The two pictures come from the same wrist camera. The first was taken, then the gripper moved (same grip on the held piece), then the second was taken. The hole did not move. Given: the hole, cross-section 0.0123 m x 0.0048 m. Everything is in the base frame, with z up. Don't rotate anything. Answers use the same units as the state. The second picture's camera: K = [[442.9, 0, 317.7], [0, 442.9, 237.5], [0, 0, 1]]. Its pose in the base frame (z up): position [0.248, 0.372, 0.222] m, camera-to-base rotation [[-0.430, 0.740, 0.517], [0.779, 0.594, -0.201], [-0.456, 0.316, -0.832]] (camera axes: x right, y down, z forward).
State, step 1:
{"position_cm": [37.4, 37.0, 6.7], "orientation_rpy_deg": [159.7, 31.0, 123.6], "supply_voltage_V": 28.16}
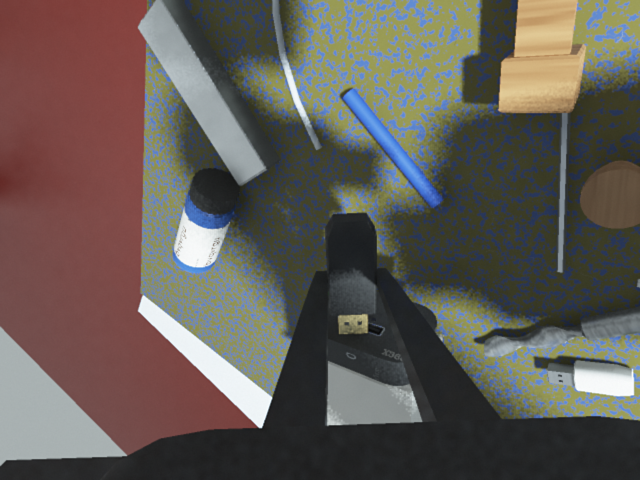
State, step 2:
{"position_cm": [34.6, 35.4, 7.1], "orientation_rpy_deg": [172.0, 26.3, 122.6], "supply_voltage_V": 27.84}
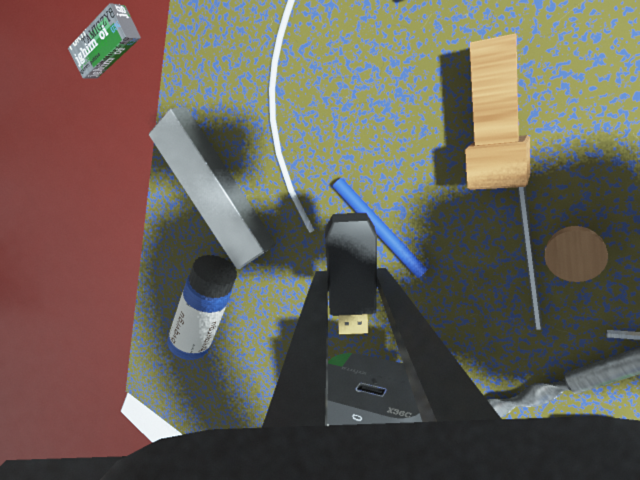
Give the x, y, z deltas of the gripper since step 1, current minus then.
[-2.8, -1.6, 0.4]

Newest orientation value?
[172.0, 26.3, 122.6]

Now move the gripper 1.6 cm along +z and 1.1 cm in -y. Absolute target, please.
[34.6, 34.3, 8.7]
